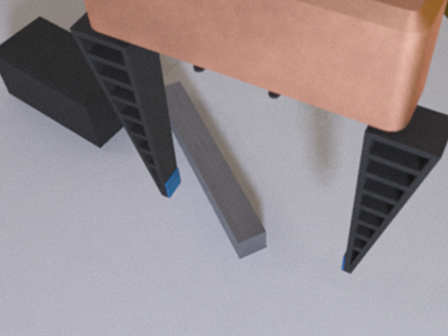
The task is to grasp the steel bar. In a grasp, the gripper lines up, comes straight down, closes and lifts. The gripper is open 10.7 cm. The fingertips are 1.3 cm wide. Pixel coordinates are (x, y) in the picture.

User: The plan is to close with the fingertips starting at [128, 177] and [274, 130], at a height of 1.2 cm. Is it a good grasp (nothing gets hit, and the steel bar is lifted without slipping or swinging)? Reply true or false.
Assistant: true
